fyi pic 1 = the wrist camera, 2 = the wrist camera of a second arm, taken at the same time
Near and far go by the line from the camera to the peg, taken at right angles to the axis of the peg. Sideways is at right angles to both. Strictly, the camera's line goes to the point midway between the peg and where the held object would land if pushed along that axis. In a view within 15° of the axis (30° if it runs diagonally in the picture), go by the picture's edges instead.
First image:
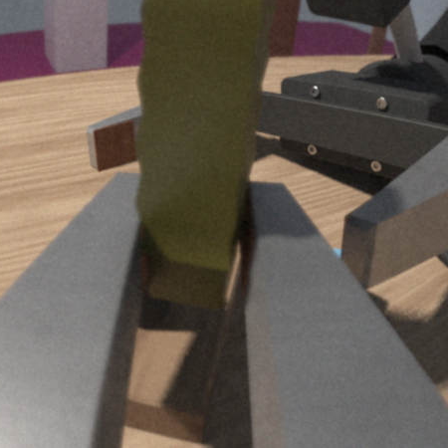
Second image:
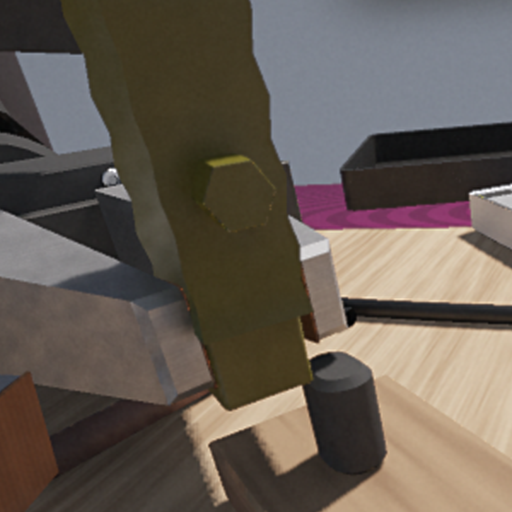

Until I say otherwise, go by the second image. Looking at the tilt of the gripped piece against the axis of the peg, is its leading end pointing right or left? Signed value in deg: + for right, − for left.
-1
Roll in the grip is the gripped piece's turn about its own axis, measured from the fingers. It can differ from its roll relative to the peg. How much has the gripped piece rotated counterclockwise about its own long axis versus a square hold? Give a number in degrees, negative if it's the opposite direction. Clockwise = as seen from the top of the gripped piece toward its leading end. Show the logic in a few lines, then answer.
Across its leading end, its midline runs from (207, 389) to (292, 361)
Square in the fingers, that would run from (211, 393) to (288, 358)
So it's rolled about 11° clockwise
=> -11
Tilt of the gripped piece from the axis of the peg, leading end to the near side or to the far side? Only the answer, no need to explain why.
Far side
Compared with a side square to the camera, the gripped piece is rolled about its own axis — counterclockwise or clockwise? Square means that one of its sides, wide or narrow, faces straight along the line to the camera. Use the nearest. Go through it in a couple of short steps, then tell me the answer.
Across its leading end, its midline runs from (207, 389) to (292, 361)
Square to the camera, that would run from (205, 385) to (295, 364)
So it's rolled about 13° counterclockwise
=> Counterclockwise
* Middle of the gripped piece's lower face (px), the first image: (195, 274)
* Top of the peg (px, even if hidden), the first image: (147, 248)
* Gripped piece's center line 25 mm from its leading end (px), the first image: (203, 173)
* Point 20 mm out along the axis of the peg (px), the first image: (146, 175)
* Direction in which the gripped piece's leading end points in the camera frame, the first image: [-0.11, 0.89, 0.45]
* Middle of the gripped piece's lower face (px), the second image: (251, 375)
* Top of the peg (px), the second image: (333, 364)
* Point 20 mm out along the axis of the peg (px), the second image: (310, 258)
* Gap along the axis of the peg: 0.6 mm
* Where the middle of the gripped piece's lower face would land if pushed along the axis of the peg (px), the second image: (252, 378)
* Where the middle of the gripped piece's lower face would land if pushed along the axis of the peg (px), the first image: (195, 276)
